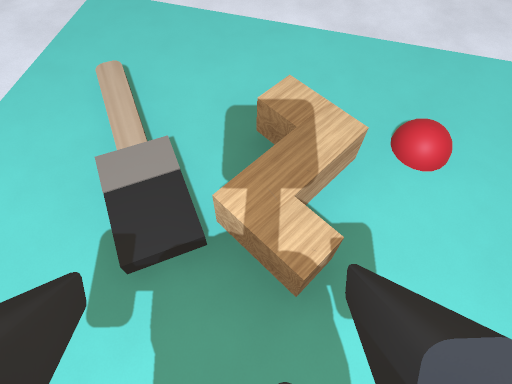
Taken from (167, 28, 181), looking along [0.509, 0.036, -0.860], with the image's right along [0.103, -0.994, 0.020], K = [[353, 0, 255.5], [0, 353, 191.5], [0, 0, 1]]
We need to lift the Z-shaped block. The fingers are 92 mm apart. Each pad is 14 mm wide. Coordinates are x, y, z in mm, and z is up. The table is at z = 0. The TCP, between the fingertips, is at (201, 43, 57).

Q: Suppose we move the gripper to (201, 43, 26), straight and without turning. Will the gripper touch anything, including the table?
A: No.

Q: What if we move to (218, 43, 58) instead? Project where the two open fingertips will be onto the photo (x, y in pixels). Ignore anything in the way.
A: (99, 240) and (345, 233)
